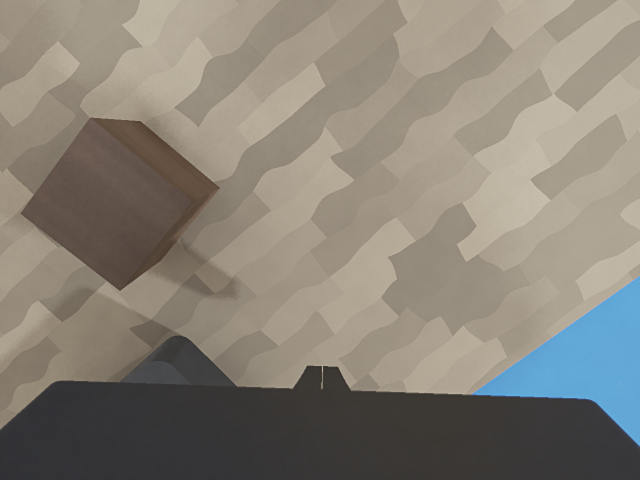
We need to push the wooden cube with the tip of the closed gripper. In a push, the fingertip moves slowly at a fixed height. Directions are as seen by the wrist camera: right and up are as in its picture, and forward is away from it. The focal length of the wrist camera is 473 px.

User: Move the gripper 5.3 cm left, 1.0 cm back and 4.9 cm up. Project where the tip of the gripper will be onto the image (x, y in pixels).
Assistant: [132, 208]

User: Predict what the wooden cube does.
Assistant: It slides along with almost no turn.
